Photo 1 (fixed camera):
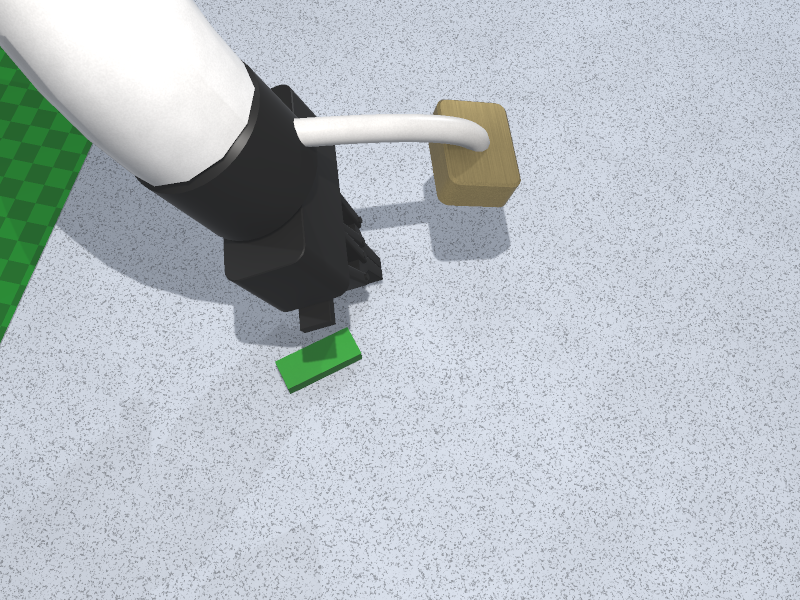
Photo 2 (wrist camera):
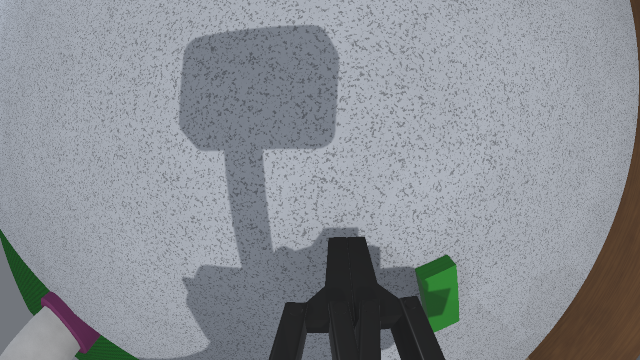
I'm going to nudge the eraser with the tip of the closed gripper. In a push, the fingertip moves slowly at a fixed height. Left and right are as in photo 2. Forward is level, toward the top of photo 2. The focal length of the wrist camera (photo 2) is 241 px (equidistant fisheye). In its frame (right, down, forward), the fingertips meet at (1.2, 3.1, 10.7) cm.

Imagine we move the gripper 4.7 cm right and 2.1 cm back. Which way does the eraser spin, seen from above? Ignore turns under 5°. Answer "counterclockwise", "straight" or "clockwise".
clockwise
